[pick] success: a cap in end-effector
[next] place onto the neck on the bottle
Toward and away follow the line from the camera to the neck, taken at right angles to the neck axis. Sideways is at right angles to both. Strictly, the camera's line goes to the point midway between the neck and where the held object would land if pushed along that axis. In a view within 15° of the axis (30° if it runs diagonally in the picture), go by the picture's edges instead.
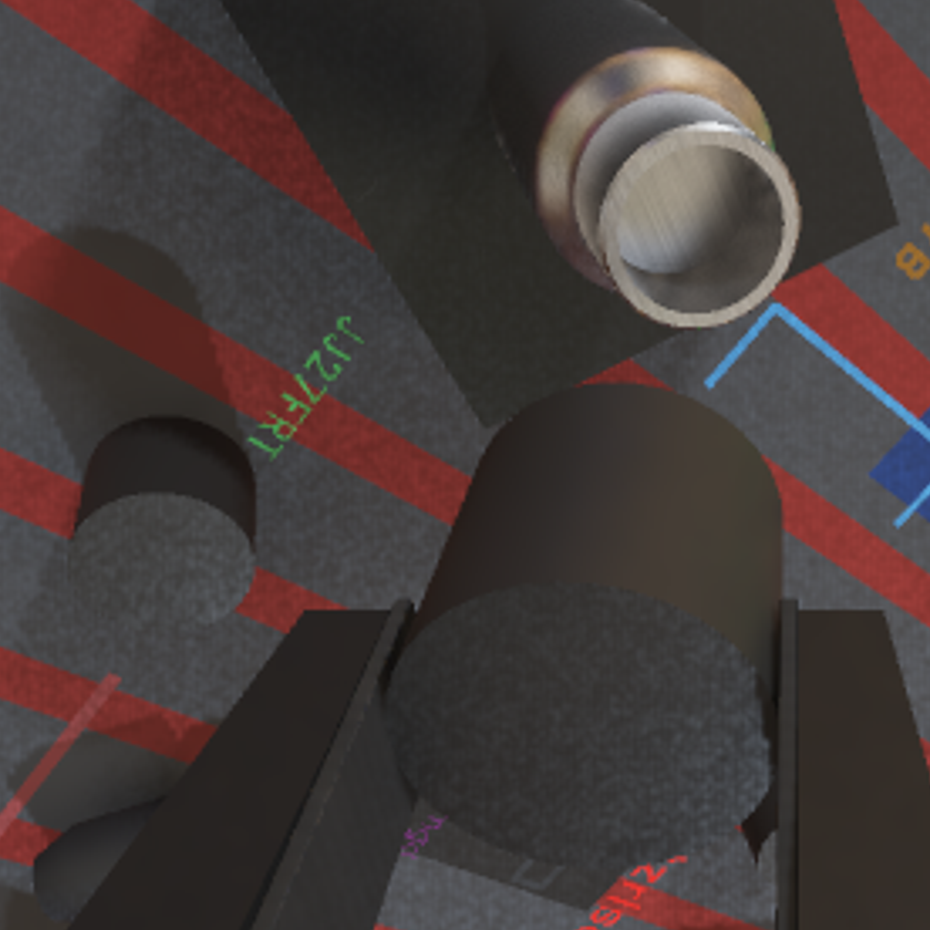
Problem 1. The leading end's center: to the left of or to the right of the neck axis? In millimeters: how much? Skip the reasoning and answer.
left, 17.9 mm
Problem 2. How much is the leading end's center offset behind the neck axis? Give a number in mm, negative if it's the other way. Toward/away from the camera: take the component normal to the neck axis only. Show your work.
Leading end at (628, 520), neck at (703, 232)
Gap along the axis ≈ 25.3 mm
Pushed straight on, it lands at (566, 380)
Its miss has a component of 54.4 px away from the viewer
Scale that way ≈ 10.07 px/mm
Offset = 54.4 / 10.07 = 5.4 mm
Answer: 5.4
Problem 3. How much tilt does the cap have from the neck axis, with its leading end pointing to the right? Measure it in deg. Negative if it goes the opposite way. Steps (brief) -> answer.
Leading end at (628, 520)
20 mm back along its center line: (594, 691)
If it were straight, that would be at (699, 678)
The difference has a component of 94.5 px to the left
At about 15.39 px/mm, that's 94.5 / 15.39 = 6.1 mm
Its tail end leans asin(6.1 / 20) = 18° that way, so its leading end points to the right
Answer: 18
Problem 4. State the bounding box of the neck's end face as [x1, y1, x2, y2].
[599, 124, 801, 330]
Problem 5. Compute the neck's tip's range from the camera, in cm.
11.5 cm
